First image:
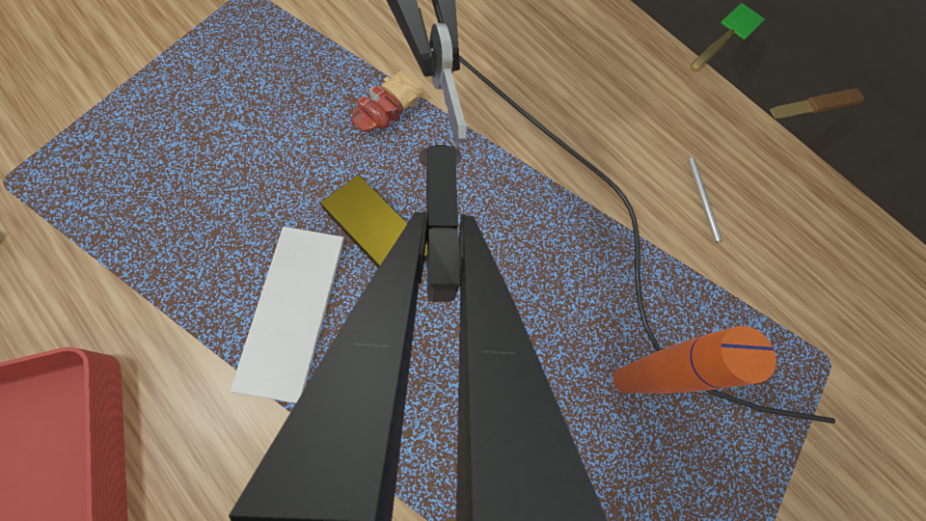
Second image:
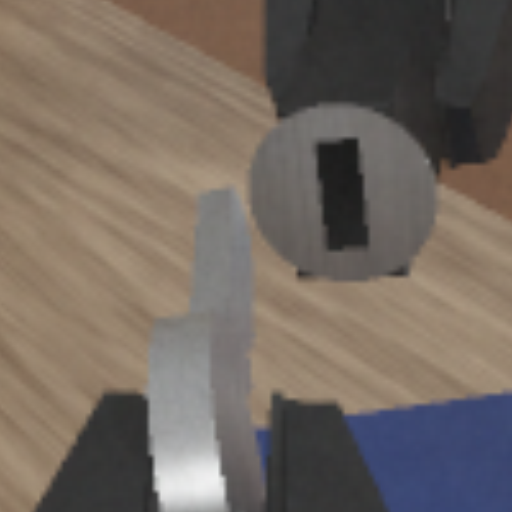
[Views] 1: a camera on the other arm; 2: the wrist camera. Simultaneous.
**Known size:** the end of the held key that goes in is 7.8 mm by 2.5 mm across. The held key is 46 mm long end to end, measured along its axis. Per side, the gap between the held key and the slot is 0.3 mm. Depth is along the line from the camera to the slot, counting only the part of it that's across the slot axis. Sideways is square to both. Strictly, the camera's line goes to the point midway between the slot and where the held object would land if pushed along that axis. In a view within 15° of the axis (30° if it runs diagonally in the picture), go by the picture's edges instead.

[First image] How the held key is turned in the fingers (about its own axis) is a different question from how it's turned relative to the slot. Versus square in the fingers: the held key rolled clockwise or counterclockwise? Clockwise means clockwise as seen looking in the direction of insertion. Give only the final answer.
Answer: Counterclockwise
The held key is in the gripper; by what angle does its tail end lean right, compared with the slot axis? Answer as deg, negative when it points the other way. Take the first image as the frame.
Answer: -10
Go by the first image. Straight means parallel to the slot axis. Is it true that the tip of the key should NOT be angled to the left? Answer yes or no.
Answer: no
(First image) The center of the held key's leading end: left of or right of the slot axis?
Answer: Right
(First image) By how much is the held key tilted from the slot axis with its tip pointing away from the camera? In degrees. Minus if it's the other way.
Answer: 1
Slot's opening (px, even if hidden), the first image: (440, 157)
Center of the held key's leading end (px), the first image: (461, 140)
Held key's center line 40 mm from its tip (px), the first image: (437, 49)
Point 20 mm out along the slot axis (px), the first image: (439, 107)
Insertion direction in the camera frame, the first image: [0.04, 0.92, -0.38]
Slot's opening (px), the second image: (342, 195)
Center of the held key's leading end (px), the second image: (228, 222)
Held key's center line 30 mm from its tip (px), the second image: (218, 439)
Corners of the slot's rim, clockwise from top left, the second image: (314, 140), (358, 138), (369, 248), (326, 249)
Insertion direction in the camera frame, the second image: [0.17, -0.54, 0.82]
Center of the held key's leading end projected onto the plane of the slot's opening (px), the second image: (245, 184)
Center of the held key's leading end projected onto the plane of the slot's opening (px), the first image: (462, 156)
